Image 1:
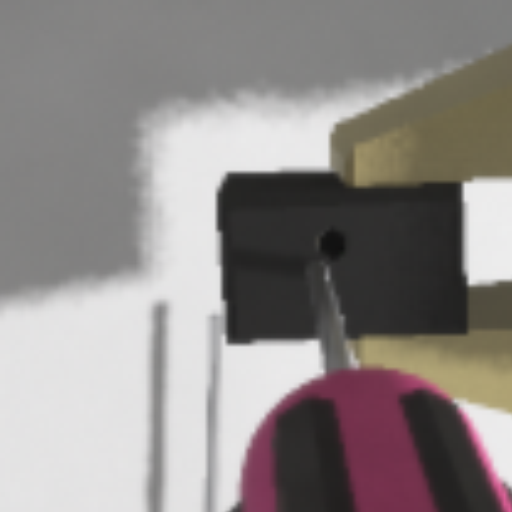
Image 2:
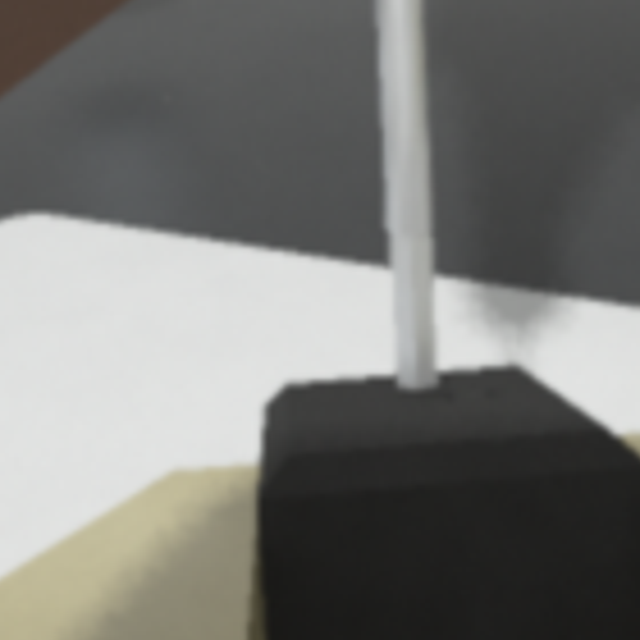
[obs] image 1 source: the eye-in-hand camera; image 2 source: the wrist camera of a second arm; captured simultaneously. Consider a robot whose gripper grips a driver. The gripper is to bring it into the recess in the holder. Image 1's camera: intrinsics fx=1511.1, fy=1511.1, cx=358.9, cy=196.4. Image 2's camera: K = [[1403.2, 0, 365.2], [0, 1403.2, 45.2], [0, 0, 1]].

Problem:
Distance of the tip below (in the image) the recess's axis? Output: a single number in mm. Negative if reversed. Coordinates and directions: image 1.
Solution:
3.3
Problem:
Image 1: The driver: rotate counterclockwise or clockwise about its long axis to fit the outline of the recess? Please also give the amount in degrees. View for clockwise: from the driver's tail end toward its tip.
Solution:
Can't tell exactly from this view: probably between 61° clockwise and 11° clockwise. A closer look or another angle would help.
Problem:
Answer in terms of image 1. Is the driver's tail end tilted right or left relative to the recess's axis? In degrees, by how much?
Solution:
5° right
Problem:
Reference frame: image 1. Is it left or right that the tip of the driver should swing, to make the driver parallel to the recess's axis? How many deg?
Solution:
5° right
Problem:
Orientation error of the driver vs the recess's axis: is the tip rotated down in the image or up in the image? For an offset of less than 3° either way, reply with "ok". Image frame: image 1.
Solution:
ok
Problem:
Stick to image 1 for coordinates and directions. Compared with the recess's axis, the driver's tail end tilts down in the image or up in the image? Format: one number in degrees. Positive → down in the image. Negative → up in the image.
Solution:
-1
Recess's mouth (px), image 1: (331, 244)
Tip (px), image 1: (316, 270)
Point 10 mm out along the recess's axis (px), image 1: (330, 264)
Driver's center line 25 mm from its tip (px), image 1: (328, 321)
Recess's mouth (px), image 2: (471, 394)
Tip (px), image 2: (417, 386)
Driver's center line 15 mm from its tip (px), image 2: (407, 155)
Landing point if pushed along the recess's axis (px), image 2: (418, 393)
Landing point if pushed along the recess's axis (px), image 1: (316, 269)
